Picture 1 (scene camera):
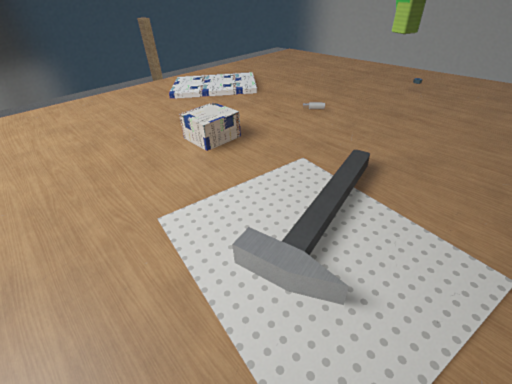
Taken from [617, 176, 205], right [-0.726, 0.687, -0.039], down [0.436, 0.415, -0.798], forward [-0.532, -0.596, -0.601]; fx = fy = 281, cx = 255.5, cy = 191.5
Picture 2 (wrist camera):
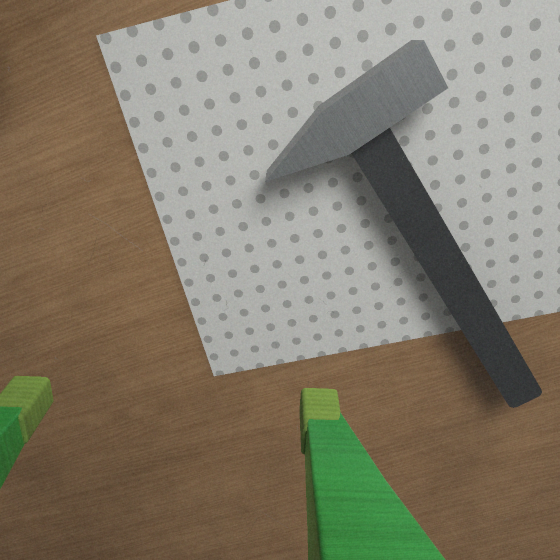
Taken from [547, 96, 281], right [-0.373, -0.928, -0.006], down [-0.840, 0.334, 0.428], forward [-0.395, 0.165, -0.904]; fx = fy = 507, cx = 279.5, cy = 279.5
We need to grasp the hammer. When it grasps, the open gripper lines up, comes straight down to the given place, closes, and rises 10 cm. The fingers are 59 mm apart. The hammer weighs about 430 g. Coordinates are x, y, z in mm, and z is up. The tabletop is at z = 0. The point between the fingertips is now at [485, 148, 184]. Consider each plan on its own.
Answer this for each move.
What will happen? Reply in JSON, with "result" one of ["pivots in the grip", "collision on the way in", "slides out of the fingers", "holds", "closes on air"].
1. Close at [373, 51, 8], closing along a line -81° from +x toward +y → {"result": "pivots in the grip"}
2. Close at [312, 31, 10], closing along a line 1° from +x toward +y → {"result": "collision on the way in"}
